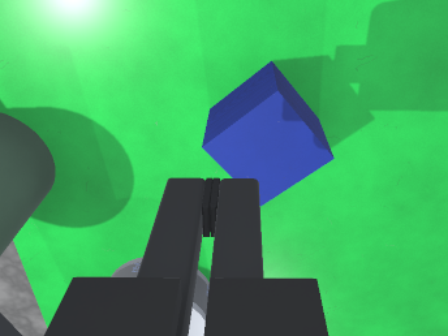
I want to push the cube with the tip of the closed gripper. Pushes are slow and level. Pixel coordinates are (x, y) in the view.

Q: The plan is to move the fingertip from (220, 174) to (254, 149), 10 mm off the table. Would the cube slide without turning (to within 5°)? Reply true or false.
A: false

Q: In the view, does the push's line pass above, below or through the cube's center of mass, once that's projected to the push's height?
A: Below it

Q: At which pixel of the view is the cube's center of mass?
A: (266, 131)
